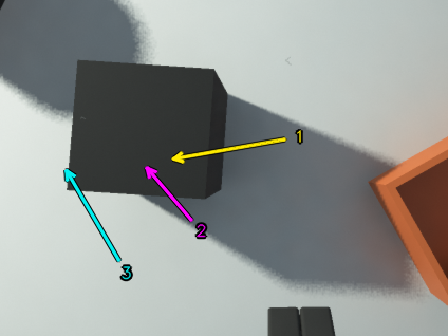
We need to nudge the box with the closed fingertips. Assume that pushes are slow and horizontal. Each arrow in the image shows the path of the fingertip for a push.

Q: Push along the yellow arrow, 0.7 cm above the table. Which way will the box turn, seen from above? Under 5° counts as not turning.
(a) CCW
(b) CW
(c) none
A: b
